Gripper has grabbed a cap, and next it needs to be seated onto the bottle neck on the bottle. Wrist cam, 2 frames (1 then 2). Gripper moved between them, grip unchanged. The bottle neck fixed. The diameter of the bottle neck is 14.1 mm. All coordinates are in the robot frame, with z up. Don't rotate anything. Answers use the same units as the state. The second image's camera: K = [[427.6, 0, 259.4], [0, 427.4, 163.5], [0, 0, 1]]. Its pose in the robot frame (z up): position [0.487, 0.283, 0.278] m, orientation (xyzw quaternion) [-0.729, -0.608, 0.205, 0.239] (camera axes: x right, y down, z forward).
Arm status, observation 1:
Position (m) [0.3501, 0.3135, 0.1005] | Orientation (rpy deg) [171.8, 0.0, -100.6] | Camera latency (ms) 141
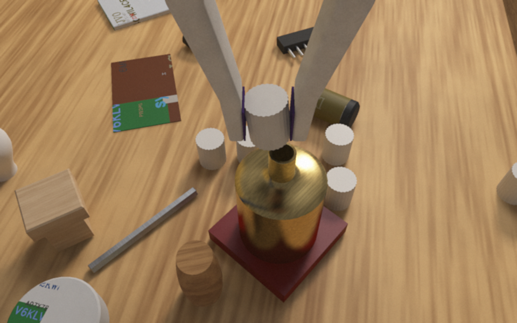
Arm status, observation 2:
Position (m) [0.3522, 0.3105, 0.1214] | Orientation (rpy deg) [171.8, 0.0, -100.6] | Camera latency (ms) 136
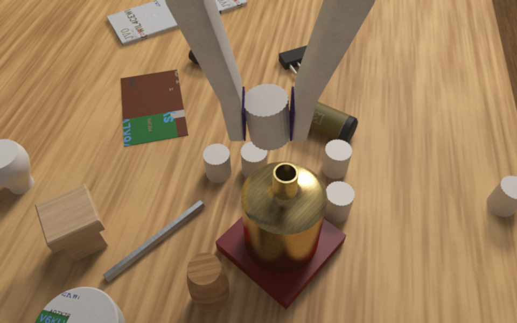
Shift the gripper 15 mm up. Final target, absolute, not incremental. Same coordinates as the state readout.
[0.3522, 0.3105, 0.1364]

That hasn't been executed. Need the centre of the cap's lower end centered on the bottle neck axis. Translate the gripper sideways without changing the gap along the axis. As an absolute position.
[0.3563, 0.3186, 0.1214]

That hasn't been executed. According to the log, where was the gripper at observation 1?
[0.3501, 0.3135, 0.1005]
